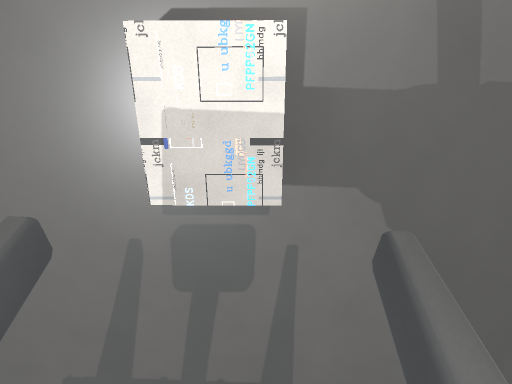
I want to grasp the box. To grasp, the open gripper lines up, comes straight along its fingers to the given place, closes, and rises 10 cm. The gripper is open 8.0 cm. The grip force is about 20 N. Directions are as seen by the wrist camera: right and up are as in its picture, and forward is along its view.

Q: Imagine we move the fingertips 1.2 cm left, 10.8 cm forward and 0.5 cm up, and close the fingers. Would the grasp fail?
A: Yes.
